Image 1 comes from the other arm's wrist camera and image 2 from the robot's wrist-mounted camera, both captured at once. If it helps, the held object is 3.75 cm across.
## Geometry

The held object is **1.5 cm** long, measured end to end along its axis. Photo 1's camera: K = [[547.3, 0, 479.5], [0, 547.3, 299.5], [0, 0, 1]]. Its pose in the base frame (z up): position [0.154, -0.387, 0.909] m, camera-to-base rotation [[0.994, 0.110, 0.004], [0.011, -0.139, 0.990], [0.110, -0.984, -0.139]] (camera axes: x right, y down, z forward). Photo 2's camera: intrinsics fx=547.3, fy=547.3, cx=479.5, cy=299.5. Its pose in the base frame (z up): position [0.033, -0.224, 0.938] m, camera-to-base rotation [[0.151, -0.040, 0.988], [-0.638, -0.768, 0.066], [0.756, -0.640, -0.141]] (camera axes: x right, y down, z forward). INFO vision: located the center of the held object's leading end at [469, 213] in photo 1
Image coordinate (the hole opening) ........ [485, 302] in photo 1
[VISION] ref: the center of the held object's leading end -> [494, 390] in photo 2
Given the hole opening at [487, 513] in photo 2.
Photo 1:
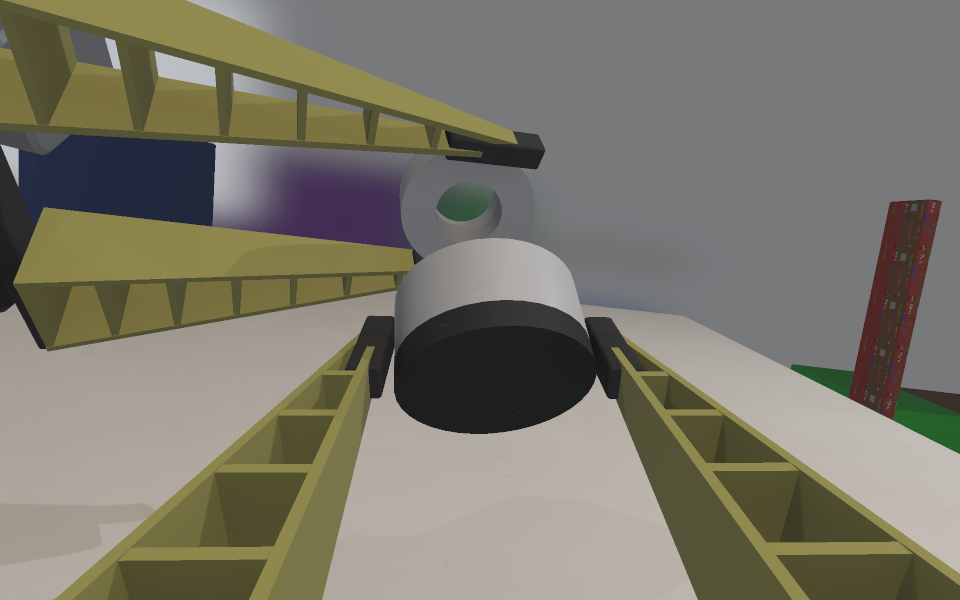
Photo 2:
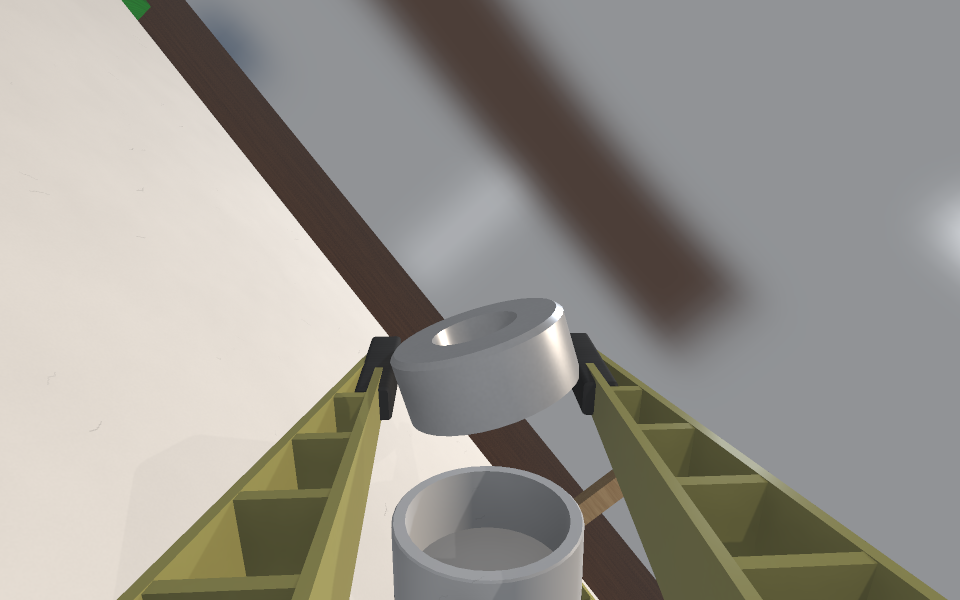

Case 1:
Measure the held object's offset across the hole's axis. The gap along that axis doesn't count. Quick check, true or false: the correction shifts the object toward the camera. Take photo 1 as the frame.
False
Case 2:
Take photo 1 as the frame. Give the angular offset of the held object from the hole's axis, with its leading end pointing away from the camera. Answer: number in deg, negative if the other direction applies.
-16
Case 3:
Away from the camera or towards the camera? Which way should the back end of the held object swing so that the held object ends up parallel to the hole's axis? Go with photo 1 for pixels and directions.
Towards
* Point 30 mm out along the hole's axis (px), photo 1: [474, 219]
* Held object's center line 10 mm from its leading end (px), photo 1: [464, 199]
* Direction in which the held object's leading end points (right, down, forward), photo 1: [0.15, 0.54, -0.83]
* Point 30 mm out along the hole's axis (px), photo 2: [487, 390]
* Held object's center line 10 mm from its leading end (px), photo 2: [480, 347]
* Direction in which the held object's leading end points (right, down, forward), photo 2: [0.29, 0.94, 0.20]
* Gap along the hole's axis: 30.9 mm
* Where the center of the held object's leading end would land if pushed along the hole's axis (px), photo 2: [494, 518]
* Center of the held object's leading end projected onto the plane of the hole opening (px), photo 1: [479, 297]
